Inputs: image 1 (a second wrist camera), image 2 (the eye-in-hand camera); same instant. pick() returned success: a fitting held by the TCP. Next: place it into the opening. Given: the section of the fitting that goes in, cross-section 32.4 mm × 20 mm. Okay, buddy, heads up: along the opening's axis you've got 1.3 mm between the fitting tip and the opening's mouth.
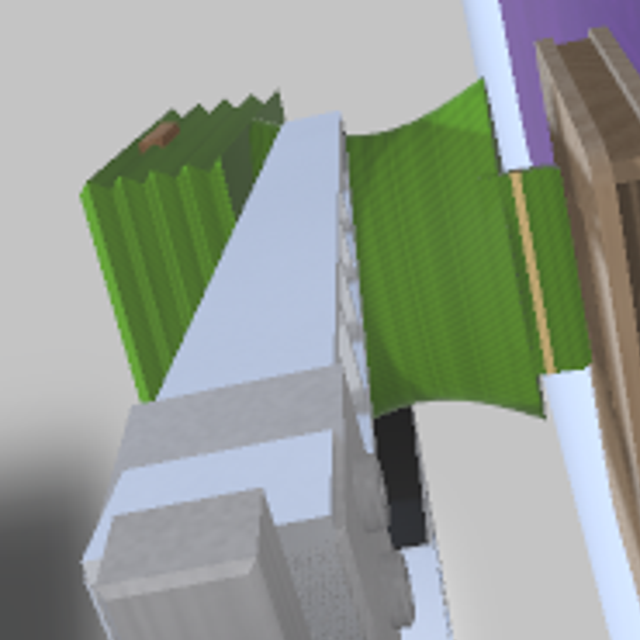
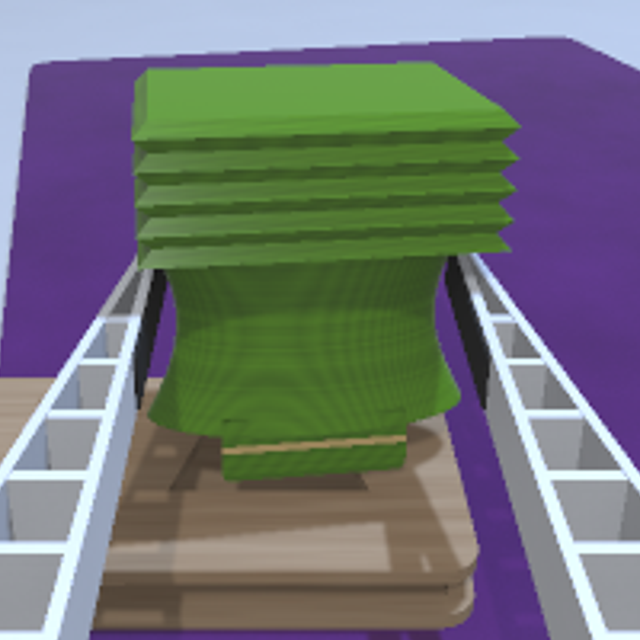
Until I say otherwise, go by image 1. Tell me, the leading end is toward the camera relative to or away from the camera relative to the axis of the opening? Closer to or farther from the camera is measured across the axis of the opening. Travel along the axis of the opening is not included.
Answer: Toward
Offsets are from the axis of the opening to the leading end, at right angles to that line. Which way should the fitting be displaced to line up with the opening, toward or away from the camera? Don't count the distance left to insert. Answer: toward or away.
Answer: away
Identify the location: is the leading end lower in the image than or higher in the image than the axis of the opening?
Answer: Higher
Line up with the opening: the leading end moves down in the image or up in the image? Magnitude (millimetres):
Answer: Down, 6.0 mm
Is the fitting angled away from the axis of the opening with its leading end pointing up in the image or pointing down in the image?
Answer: Down
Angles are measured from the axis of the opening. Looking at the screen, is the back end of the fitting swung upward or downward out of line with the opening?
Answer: upward
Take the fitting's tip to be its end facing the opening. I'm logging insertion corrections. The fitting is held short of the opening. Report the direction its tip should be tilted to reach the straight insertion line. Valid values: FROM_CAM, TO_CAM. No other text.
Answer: FROM_CAM
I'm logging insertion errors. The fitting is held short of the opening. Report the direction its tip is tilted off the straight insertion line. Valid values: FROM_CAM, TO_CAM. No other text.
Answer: TO_CAM
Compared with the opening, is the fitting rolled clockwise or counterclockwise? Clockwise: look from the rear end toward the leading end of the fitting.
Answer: Counterclockwise
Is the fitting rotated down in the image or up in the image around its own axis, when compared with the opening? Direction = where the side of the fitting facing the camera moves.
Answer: Up
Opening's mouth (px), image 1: (586, 281)
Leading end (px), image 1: (572, 245)
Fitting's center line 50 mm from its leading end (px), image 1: (265, 291)
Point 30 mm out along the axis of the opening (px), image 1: (400, 314)
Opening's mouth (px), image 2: (269, 451)
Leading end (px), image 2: (306, 445)
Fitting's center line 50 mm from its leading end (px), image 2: (308, 188)
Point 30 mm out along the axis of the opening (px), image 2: (268, 308)
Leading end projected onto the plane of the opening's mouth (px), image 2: (306, 451)
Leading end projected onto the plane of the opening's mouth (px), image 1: (580, 243)
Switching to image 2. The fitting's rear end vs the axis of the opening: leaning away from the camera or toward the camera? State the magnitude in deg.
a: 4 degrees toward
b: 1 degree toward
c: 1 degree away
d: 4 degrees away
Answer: d
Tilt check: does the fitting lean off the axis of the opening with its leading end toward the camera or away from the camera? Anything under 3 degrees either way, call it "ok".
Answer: Toward
